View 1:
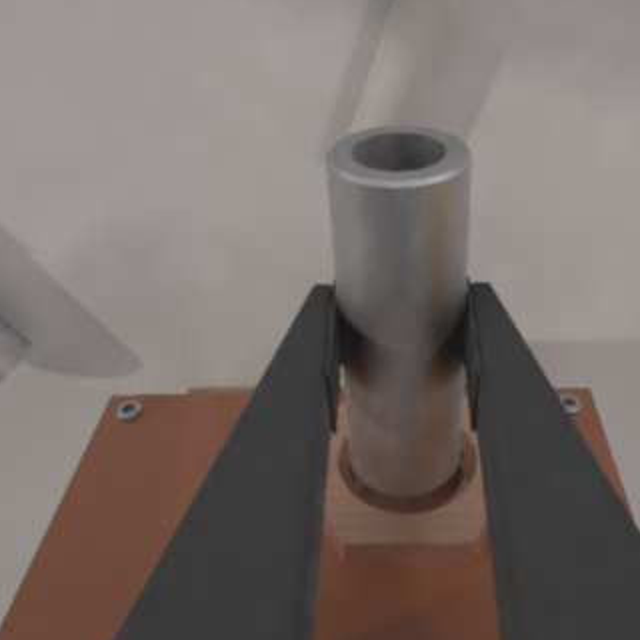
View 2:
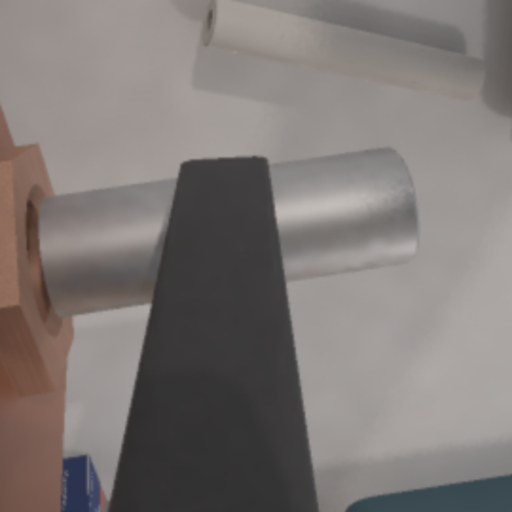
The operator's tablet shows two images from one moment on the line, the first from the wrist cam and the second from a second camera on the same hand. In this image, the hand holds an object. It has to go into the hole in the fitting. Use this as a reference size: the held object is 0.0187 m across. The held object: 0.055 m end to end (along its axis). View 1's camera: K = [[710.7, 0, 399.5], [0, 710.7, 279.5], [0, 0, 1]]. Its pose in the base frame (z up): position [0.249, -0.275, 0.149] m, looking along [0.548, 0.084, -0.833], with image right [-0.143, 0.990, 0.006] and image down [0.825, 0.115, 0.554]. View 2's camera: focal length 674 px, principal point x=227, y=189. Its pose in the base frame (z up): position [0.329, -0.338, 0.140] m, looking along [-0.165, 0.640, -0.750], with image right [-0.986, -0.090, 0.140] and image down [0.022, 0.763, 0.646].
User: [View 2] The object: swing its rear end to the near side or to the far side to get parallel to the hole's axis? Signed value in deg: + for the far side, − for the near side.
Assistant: 0
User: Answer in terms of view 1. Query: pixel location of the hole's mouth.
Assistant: x=407, y=456
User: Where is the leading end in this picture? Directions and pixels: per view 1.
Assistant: x=404, y=451
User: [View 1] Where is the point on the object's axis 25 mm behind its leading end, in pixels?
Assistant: x=402, y=335
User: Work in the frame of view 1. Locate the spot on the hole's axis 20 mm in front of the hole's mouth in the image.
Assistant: x=406, y=367
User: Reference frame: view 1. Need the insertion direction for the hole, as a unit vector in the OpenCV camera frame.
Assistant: [0.01, 0.83, 0.55]
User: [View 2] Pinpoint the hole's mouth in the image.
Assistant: x=46, y=259
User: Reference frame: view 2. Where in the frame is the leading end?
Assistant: x=54, y=256
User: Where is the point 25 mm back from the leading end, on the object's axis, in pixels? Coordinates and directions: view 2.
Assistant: x=214, y=232
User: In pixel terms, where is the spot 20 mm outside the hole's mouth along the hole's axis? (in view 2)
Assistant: x=175, y=241
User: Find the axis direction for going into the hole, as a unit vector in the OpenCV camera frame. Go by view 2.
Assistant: [-0.99, 0.14, -0.06]
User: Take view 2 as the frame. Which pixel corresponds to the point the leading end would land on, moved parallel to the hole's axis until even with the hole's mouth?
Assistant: x=46, y=258
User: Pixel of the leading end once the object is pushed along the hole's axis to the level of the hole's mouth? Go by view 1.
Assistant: x=404, y=457
